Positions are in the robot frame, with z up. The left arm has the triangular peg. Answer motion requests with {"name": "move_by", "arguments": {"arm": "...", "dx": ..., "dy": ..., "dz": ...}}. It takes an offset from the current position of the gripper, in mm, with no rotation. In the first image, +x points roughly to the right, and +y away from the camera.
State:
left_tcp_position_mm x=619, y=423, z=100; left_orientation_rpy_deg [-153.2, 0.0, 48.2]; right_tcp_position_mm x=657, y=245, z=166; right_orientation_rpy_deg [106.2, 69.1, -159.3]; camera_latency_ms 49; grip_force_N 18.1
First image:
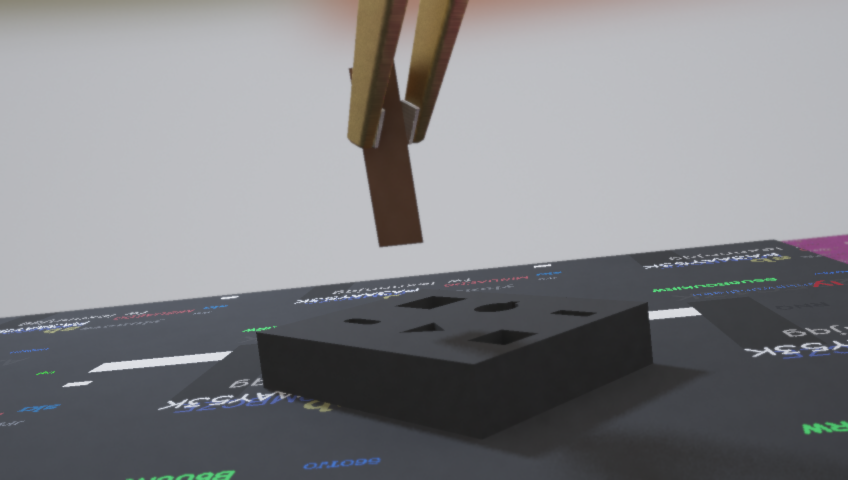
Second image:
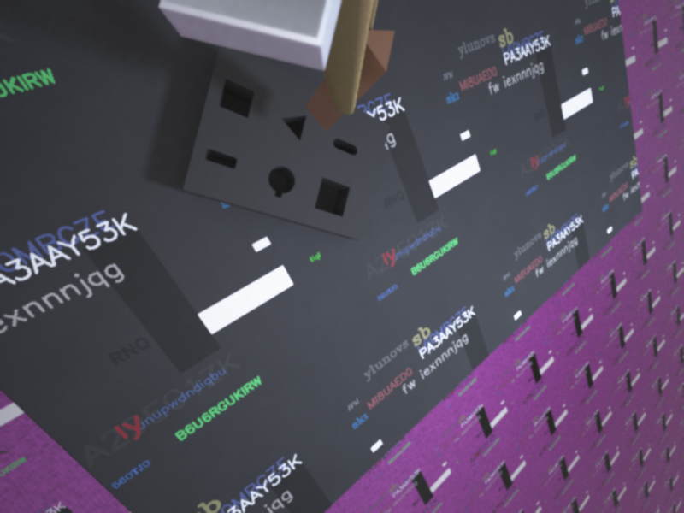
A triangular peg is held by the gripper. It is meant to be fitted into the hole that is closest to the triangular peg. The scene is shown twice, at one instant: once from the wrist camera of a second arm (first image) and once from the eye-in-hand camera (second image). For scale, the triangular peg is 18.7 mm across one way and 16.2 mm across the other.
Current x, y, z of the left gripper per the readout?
x=619, y=423, z=100
